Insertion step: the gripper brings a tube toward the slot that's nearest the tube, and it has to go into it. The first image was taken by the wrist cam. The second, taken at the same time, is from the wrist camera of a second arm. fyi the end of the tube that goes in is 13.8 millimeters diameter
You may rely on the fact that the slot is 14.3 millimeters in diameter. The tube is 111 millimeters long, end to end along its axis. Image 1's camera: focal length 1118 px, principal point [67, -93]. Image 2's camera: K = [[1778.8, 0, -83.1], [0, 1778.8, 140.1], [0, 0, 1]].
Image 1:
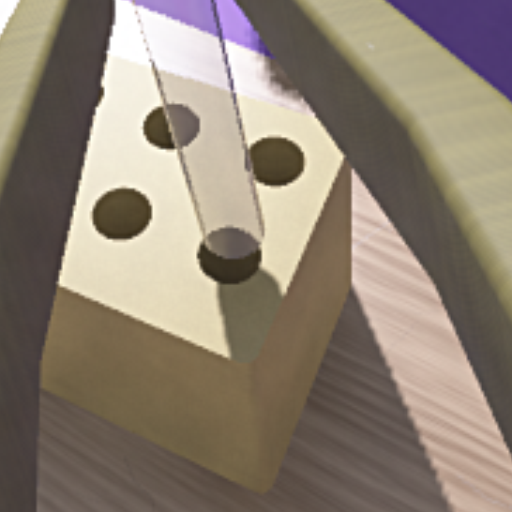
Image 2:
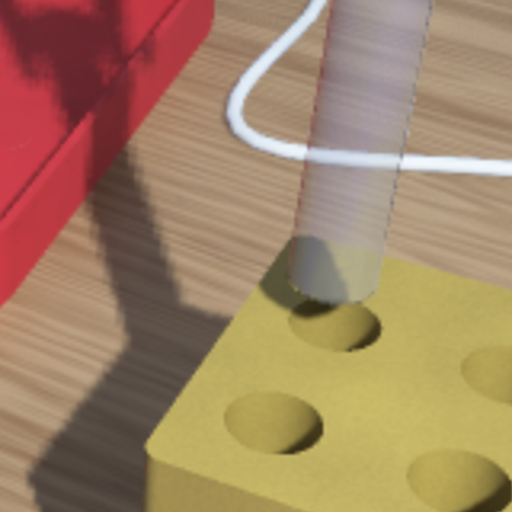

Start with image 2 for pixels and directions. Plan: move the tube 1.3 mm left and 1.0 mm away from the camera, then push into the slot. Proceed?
No. That move goes the wrong way. Tilt the tube's top 3.1 deg left and 3.9 deg towards the camera, pivoting on its tip. Move the tube 1.3 mm right and 1.0 mm away from the camera. Then push it straight in.
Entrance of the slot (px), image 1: [229, 255]
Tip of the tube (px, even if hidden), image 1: [233, 231]
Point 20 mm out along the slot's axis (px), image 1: [222, 203]
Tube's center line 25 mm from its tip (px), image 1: [217, 169]
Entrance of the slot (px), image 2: [334, 323]
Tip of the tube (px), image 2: [330, 283]
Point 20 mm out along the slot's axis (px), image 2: [347, 216]
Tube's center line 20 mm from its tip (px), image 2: [351, 169]
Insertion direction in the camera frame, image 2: [0.02, 0.86, 0.51]
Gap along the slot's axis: 8.1 mm
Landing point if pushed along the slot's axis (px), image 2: [325, 326]
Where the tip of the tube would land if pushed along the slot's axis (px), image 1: [236, 251]
